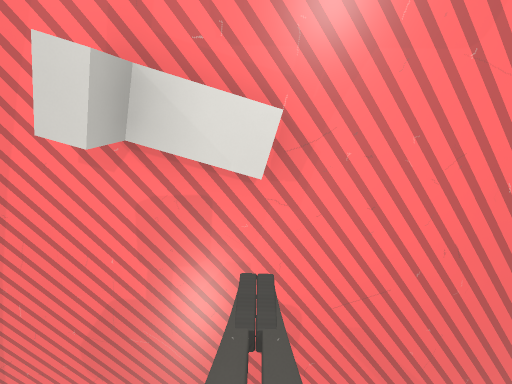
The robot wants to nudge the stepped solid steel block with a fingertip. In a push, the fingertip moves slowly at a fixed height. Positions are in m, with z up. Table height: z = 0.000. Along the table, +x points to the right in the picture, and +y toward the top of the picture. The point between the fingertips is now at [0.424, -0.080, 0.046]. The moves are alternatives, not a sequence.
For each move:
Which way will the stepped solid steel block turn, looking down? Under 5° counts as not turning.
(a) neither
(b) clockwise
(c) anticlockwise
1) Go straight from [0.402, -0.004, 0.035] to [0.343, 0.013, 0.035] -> a
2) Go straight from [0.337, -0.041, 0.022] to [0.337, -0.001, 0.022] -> b
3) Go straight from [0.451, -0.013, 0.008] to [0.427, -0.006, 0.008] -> a
